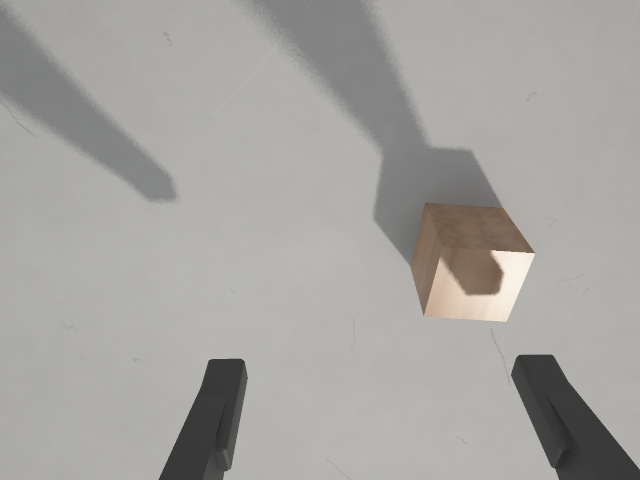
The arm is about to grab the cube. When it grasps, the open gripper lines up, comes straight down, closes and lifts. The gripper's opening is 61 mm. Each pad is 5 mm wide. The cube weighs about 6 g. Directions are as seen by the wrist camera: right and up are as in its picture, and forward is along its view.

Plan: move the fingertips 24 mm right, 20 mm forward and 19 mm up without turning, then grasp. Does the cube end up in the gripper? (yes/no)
yes

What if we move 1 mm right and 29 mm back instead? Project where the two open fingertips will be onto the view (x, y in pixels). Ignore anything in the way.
[223, 419] and [597, 416]

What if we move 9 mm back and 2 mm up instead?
[239, 374] and [533, 370]

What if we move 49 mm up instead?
[246, 159] and [512, 152]
